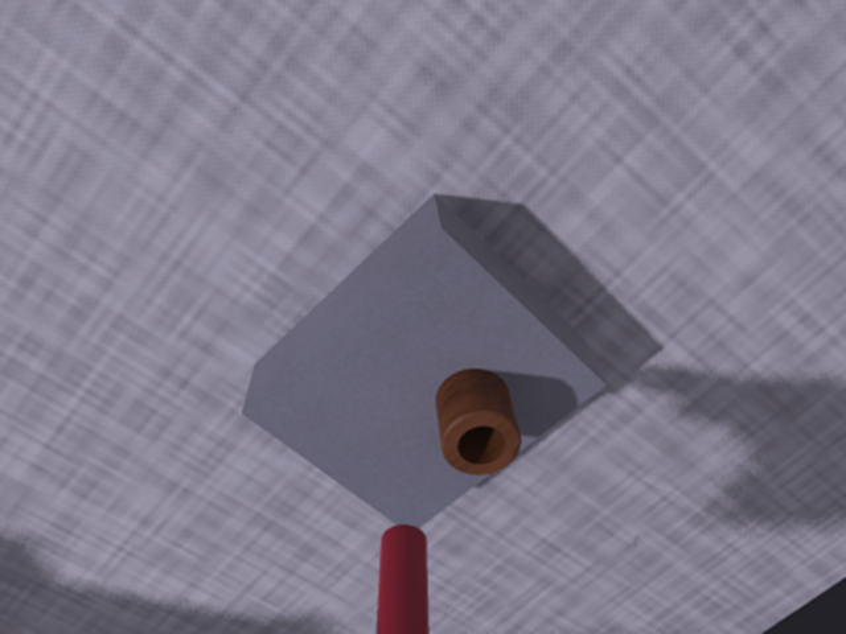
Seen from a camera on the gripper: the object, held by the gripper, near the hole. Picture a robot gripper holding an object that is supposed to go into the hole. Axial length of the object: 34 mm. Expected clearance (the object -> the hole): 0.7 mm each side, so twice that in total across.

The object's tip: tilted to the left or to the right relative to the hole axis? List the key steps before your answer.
Tip at [403, 539]
10 mm back along its center line: [403, 601]
If it were straight, that would be at [406, 600]
The difference has a component of 3.7 px to the left
At about 8.34 px/mm, that's 3.7 / 8.34 = 0.4 mm
Its tail end leans asin(0.4 / 10) = 2° that way, so its tip points to the right
Final answer: Right
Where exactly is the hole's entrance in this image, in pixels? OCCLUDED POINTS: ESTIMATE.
[481, 445]
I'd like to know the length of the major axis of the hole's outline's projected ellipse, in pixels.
48 px
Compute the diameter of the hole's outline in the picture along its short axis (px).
38 px
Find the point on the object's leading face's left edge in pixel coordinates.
[384, 540]
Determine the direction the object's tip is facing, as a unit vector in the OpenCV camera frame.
[0.00, -0.48, 0.88]
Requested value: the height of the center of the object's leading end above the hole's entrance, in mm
21.0 mm
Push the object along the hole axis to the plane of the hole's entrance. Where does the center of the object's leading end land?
[399, 440]
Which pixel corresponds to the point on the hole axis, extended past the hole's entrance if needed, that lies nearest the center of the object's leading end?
[501, 544]
